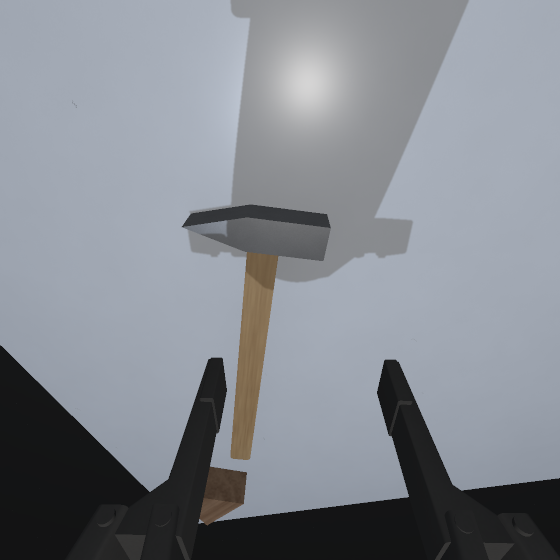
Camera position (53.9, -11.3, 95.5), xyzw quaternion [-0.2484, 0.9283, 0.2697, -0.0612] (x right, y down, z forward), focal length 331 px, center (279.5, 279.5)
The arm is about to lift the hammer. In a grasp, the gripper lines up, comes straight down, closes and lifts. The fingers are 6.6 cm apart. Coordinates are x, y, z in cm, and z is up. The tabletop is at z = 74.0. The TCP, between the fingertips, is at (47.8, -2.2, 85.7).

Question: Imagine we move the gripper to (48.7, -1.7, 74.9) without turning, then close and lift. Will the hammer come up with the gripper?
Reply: Yes
